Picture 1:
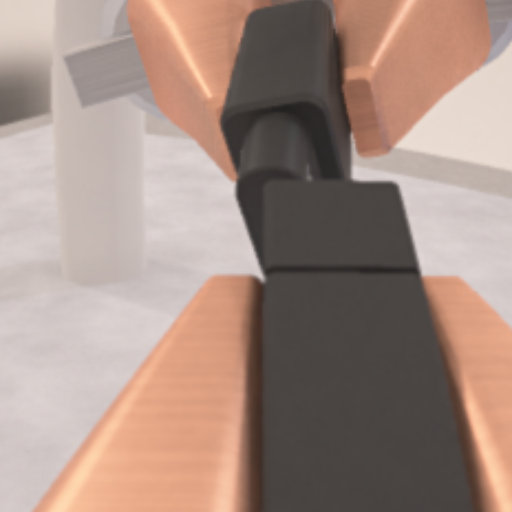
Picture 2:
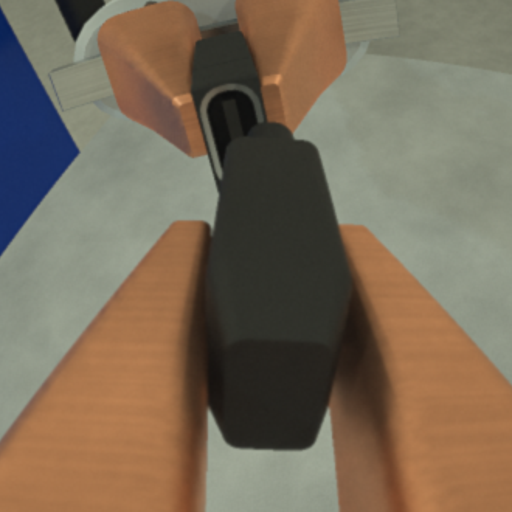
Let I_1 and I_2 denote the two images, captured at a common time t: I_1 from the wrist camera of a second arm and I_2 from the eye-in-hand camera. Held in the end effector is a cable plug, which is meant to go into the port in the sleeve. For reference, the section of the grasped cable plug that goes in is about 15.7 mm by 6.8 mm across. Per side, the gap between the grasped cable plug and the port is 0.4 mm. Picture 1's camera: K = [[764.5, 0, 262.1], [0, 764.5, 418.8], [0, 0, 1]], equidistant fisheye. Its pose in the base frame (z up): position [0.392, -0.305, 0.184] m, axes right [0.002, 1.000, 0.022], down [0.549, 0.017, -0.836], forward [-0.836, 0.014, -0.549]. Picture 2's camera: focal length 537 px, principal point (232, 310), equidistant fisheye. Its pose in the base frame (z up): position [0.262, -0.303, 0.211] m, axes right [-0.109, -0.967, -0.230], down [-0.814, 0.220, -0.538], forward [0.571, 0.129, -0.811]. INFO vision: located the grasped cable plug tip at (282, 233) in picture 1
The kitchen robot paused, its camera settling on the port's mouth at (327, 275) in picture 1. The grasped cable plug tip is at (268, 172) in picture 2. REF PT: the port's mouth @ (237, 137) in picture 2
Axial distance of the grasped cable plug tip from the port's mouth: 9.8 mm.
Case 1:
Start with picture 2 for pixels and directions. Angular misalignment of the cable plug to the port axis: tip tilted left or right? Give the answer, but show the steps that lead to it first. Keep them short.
Tip at (268, 172)
30 mm back along its center line: (272, 291)
If it were straight, that would be at (298, 302)
The difference has a component of 24.0 px left
At about 10.15 px/mm, that's 24.0 / 10.15 = 2.4 mm
Its rear end leans asin(2.4 / 30) = 5° that way, so its tip points right
So: Right

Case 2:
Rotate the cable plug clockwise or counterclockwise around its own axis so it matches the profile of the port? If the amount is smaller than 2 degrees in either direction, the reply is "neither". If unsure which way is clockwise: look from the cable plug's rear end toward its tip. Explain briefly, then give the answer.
Across its tip, its midline runs from (245, 171) to (292, 173)
Matched to the port, that would run from (245, 176) to (291, 168)
So it's rolled about 14° clockwise
So: Counterclockwise

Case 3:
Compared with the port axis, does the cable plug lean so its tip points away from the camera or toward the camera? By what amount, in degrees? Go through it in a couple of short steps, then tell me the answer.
If it were straight, the cable plug would be seen about 26° from end-on
It's seen about 23° from end-on
Its rear end leans 26 - 23 = 3° toward the camera, so its tip points away from the camera
So: Away, 3 degrees

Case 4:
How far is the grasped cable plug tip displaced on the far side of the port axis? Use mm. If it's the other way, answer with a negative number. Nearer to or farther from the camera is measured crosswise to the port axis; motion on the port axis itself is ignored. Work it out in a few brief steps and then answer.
Picture 2: tip at (268, 172), port at (237, 137)
Picture 1: tip at (282, 233), port at (327, 275)
Let g be the gap along the axis, d the offset away from picture 2's camera, and s the offset to the right in picture 2
s ≈ 3.7 mm
In picture 2 it looks 5.6 mm out along the axis: 0.37 g + 0.93 d - 0.05 s = 5.6
In picture 1 it looks 4.5 mm out along the axis: 0.62 g - 0.78 d + 0.07 s = 4.5
Solving: g = 9.8 mm, d = 2.3 mm
So: +2.3
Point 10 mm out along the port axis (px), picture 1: (320, 211)
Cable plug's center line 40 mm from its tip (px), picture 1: (300, 58)
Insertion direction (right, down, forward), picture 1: [0.00, 0.75, -0.66]
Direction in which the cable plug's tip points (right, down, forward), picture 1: [-0.08, 0.79, -0.61]
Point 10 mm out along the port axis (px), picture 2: (240, 163)
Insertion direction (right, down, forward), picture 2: [-0.04, -0.64, 0.77]
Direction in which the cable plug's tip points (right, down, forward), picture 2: [0.05, -0.61, 0.79]
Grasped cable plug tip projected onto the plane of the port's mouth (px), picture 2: (262, 146)
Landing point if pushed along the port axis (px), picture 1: (284, 297)

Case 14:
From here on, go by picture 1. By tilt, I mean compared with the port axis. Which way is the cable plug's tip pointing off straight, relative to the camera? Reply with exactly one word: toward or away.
away

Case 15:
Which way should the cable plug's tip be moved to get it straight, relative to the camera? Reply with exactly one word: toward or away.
toward

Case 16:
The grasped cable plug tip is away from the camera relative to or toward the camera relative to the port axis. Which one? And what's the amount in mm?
Away, 2.2 mm

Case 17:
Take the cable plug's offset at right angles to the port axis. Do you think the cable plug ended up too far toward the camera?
No
